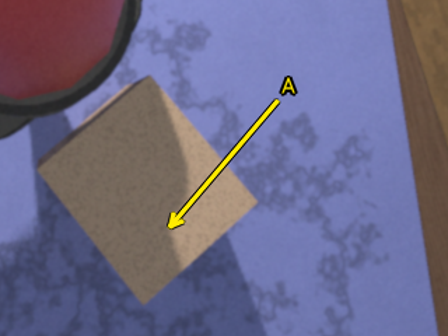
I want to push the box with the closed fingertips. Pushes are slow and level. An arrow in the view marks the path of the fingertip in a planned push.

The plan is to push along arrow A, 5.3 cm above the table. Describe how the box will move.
It slides, and turns clockwise by about 40° (seen from above).
